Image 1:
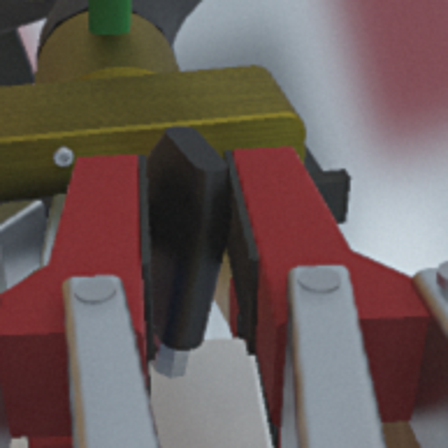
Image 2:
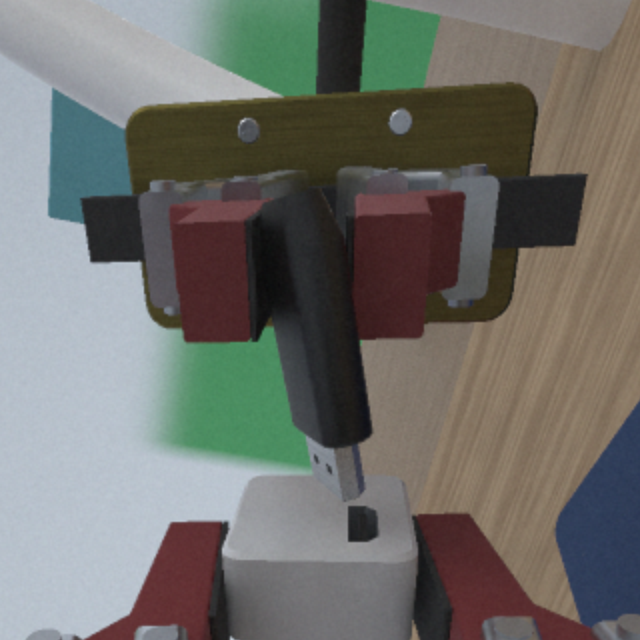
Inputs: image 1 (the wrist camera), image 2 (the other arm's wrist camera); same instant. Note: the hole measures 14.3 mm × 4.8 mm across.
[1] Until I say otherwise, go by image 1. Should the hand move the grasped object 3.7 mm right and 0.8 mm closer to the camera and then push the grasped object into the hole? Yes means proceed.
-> No. That move goes the wrong way. Tilt the grasped object's tail end 10° left, pivoting on its tip. Twist it 21° clockwise, as seen from its tail end. Shift the grasped object 3.7 mm left and 0.8 mm closer to the camera. Then guide it straight in.
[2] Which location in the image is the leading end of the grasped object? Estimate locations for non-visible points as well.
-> [156, 351]
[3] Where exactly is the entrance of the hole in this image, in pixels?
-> [137, 383]
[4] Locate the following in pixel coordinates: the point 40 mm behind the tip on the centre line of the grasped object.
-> [194, 153]
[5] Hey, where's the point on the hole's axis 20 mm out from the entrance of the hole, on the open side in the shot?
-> [131, 297]
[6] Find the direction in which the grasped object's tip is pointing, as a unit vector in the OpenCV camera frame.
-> [-0.13, 0.82, 0.55]
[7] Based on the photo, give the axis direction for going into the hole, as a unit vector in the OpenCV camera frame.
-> [0.05, 0.83, 0.55]
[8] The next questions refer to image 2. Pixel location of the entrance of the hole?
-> [363, 523]
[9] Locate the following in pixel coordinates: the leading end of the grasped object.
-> [340, 485]
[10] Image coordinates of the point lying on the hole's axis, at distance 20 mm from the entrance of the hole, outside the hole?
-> [367, 400]
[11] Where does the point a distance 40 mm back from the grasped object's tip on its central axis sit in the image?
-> [291, 204]
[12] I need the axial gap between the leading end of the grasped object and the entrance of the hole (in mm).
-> 6.8 mm
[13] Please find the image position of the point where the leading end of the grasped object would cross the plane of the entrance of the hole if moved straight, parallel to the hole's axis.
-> [340, 525]
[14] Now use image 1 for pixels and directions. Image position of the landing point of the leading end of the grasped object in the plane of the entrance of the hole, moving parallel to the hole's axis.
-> [157, 379]
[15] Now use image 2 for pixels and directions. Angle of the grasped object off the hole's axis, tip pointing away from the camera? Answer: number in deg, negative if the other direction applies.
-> 0
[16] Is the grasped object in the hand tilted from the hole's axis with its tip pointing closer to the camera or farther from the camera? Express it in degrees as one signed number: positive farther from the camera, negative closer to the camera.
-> 0
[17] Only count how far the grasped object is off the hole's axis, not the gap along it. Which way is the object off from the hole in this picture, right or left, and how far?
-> Left, 3.7 mm
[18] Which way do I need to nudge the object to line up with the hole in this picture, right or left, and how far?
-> Right, 3.7 mm
